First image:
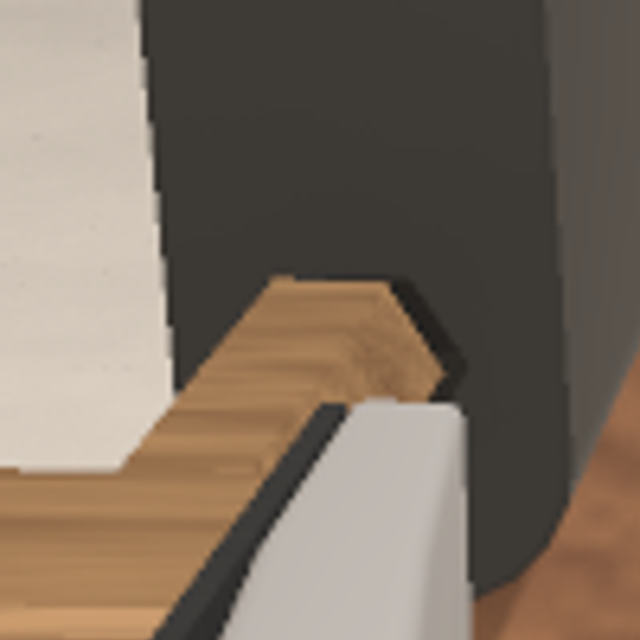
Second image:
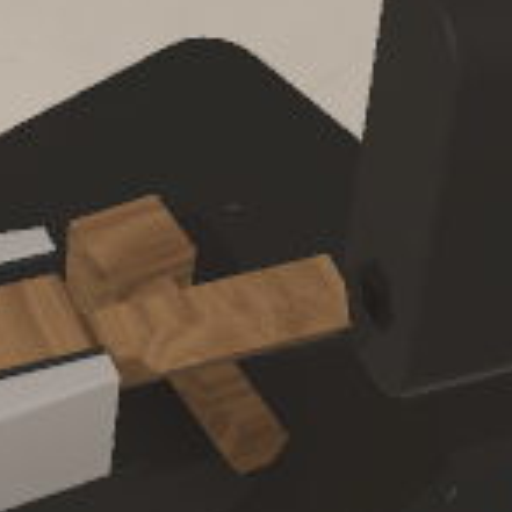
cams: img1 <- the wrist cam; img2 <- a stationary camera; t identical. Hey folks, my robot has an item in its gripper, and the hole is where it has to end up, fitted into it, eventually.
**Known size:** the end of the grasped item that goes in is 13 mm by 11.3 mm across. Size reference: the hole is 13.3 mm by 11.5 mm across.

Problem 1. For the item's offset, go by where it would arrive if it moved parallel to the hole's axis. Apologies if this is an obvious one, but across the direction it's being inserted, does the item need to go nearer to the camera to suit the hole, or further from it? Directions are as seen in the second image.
further
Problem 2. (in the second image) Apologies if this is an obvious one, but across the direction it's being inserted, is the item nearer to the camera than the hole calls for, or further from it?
nearer
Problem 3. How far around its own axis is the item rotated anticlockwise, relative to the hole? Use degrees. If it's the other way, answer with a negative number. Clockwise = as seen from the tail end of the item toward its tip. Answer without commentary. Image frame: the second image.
-2
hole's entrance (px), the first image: (362, 367)
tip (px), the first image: (333, 370)
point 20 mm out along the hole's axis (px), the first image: (285, 476)
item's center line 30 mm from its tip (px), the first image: (201, 559)
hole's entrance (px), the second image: (376, 293)
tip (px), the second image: (332, 294)
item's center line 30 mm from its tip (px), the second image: (146, 340)
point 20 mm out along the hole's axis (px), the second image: (254, 322)
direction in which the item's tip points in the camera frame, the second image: [0.93, -0.25, 0.25]
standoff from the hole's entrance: 7.6 mm
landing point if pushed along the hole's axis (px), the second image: (378, 283)
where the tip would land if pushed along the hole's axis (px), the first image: (361, 332)
